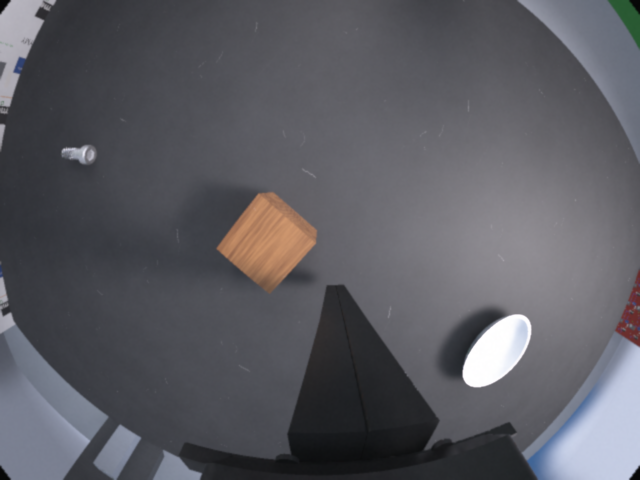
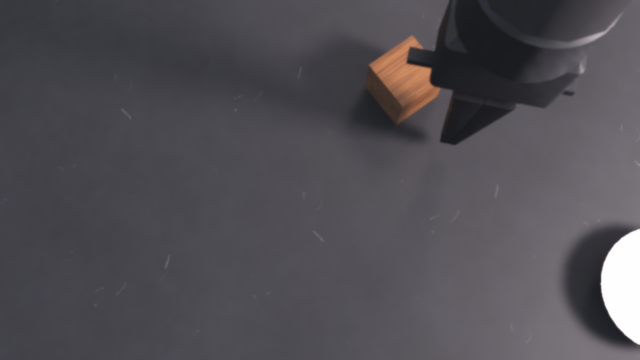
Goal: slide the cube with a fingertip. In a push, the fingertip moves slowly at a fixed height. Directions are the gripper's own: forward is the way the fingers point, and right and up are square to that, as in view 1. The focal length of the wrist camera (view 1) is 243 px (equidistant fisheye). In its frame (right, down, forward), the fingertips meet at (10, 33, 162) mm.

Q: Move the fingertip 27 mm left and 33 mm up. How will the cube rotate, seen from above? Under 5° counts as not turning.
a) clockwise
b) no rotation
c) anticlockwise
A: c

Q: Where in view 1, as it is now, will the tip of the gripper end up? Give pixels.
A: (293, 241)
